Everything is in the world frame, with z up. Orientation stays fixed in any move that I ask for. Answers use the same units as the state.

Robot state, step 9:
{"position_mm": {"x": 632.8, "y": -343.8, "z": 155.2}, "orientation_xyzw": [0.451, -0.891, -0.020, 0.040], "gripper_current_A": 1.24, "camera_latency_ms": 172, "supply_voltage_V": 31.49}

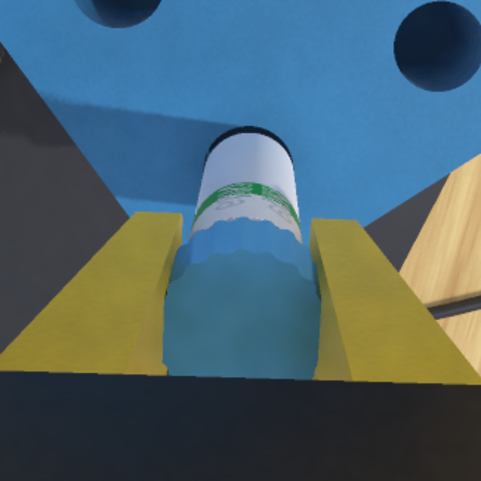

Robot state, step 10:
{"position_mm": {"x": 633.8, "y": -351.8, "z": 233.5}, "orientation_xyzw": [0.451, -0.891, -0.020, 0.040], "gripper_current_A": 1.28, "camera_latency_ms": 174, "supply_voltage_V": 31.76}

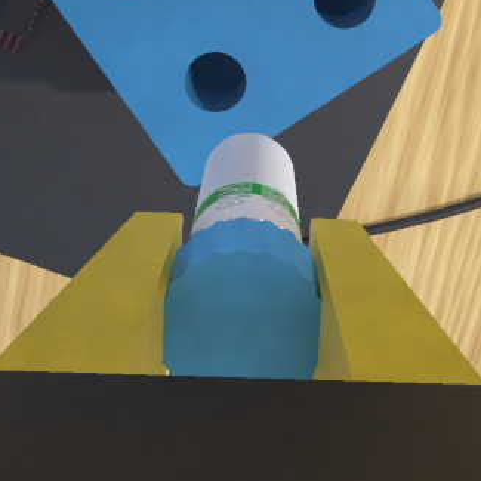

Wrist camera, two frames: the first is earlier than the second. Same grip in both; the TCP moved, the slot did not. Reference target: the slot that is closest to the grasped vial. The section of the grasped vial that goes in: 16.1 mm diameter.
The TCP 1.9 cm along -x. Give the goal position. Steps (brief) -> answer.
Now at {"x": 633.8, "y": -351.8, "z": 233.5}
Move by {"x": -19.0, "y": 0.0, "z": 0.0}
x: 633.8 - 19.0 = 614.8
y: -351.8 + 0.0 = -351.8
z: 233.5 + 0.0 = 233.5
Answer: {"x": 614.8, "y": -351.8, "z": 233.5}
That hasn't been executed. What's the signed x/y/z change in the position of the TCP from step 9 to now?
{"x": 1.0, "y": -8.0, "z": 78.3}
